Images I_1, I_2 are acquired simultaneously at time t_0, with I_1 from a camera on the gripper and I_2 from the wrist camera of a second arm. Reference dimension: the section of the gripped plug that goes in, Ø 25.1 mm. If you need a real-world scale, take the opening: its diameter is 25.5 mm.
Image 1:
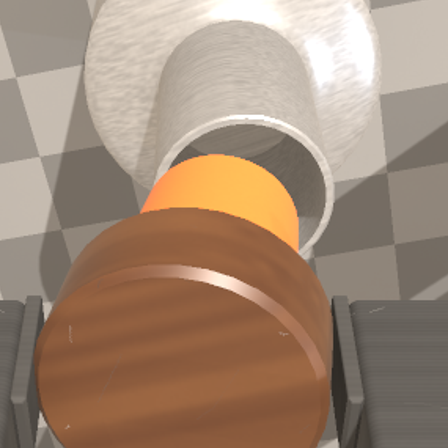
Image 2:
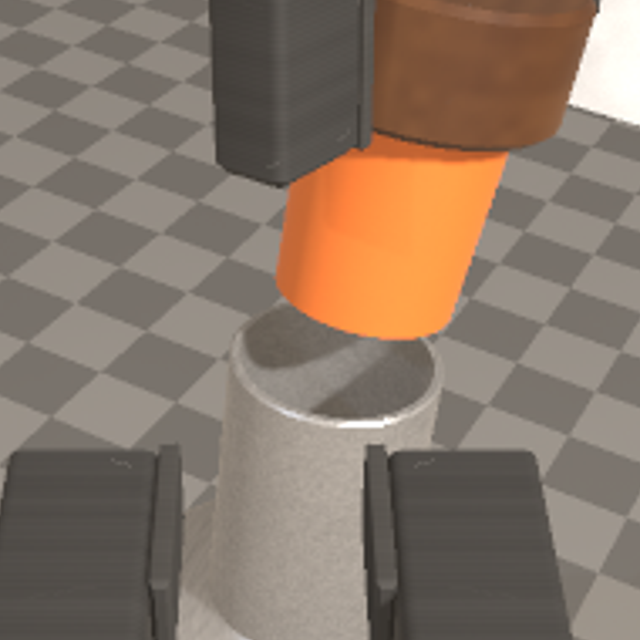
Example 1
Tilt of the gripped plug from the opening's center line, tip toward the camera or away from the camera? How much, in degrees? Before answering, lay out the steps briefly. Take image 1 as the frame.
If it were straight, the gripped plug would be seen about 29° from end-on
It's seen about 29° from end-on
Its tail end leans 29 - 29 = 0°
Final answer: 0°
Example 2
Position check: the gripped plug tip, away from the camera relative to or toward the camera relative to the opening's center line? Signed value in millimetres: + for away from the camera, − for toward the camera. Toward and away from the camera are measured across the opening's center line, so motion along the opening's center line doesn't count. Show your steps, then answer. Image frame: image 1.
Image 1: tip at [220, 226], opening at [243, 200]
Image 2: tip at [363, 292], opening at [337, 357]
Let g be the gap along the axis, d the offset away from image 1's camera, and s the offset to the right in image 1
s ≈ -3.7 mm
In image 1 it looks 3.4 mm out along the axis: 0.47 g + 0.88 d + 0.02 s = 3.4
In image 2 it looks 8.6 mm out along the axis: 0.82 g + 0.26 d - 0.52 s = 8.6
Solving: g = 8.3 mm, d = -0.5 mm
Final answer: -0.5
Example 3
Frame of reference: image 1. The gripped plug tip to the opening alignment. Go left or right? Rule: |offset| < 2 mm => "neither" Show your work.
Tip at [220, 226], opening at [243, 200]
Gap along the axis ≈ 8.4 mm
Pushed straight in, it lands at [219, 199]
Its miss has a component of 24.2 px left
Scale that way ≈ 6.49 px/mm
Offset = 24.2 / 6.49 = 3.7 mm
Final answer: right
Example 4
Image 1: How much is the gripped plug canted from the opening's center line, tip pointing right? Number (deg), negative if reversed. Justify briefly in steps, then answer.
Tip at [220, 226]
30 mm back along its center line: [191, 341]
If it were straight, that would be at [226, 344]
The difference has a component of 34.5 px left
At about 8.0 px/mm, that's 34.5 / 8.0 = 4.3 mm
Its tail end leans asin(4.3 / 30) = 8° that way, so its tip points right
Final answer: +8
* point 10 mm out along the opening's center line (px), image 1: [246, 232]
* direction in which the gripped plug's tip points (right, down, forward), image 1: [0.14, -0.55, 0.82]
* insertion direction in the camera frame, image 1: [0.00, -0.57, 0.82]
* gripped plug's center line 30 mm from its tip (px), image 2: [420, 65]
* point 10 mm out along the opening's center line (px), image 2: [346, 293]
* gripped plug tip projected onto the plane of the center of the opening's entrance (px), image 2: [355, 346]
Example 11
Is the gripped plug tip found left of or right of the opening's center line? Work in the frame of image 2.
right
